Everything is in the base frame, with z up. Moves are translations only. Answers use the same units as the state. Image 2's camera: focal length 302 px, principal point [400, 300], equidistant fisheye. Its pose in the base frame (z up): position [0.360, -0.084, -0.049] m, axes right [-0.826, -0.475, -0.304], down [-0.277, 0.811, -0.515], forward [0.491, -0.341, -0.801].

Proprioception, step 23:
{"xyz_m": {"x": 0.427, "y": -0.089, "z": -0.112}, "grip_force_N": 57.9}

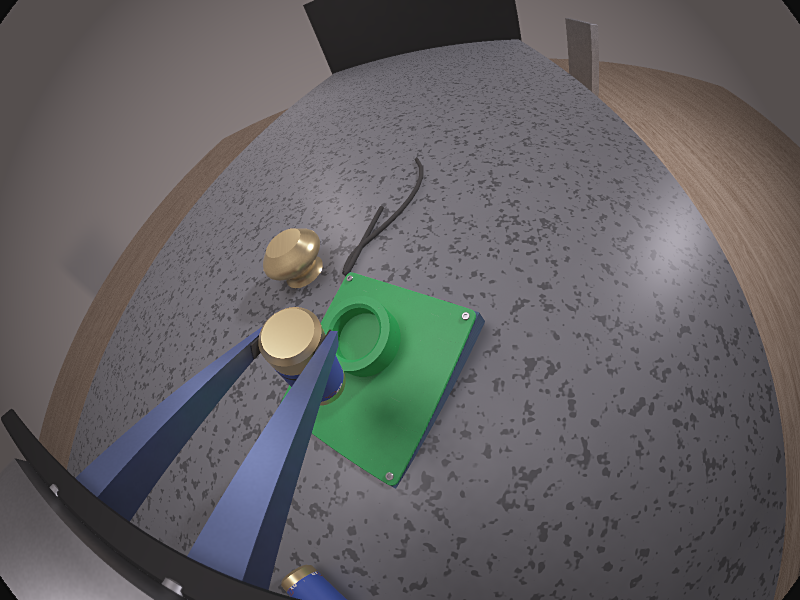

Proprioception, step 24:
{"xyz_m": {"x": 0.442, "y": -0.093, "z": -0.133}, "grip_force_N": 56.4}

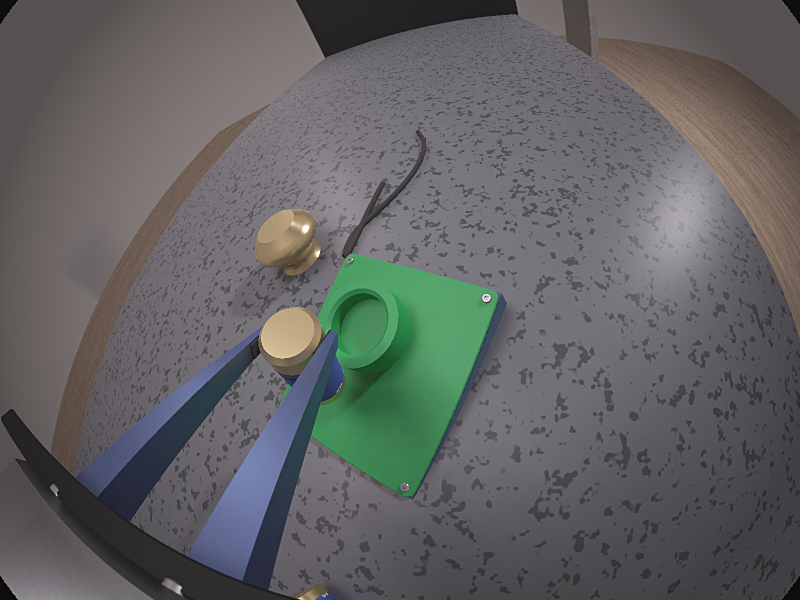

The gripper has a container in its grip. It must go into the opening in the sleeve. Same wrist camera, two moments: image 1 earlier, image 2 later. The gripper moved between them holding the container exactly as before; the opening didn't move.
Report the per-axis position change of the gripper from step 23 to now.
{"x": 0.015, "y": -0.004, "z": -0.021}
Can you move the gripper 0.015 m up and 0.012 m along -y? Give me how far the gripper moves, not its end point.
{"x": 0.000, "y": -0.012, "z": 0.015}
